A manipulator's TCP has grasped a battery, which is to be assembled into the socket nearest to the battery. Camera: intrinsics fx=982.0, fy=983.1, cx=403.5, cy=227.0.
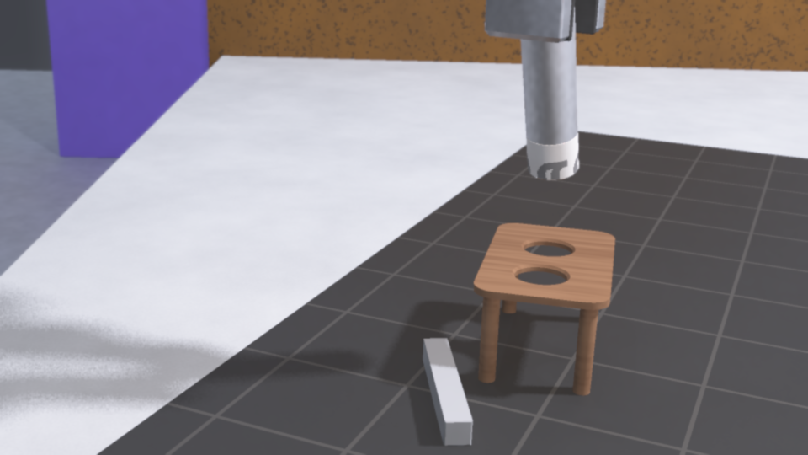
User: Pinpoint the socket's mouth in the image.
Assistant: (541, 274)
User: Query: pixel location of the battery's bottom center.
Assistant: (553, 168)
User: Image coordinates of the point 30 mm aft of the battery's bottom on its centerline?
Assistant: (549, 71)
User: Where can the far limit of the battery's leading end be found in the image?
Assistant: (553, 156)
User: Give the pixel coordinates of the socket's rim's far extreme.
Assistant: (541, 265)
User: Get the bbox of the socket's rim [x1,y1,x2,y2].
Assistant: [514, 264, 567, 284]
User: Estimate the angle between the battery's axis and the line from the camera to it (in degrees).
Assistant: 60°
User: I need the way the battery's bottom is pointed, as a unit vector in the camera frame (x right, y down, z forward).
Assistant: [0.12, 0.84, 0.53]
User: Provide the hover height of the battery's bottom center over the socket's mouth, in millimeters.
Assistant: 32.5 mm
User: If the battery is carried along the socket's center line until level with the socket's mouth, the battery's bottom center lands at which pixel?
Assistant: (544, 274)
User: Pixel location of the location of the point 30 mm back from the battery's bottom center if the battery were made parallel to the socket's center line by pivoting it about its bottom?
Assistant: (561, 63)
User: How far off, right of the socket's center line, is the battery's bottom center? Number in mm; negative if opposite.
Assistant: +1.1
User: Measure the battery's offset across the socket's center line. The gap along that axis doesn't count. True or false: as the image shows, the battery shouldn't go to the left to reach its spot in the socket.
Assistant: False
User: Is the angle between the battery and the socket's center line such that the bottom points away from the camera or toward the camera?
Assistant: Away
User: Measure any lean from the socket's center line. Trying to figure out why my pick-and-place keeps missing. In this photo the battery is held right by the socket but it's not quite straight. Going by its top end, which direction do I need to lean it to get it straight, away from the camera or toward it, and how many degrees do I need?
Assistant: Away from the camera, 15°
